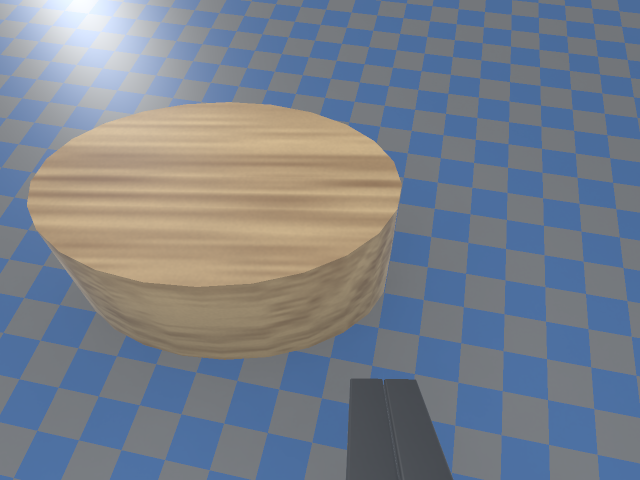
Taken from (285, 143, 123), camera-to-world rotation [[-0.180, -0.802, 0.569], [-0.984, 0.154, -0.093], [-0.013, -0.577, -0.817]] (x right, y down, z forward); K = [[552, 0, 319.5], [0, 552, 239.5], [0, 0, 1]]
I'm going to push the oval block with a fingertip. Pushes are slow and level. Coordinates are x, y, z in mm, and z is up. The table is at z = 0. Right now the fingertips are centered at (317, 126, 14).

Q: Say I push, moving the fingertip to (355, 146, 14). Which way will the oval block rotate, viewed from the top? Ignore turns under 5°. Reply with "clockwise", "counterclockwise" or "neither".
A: neither
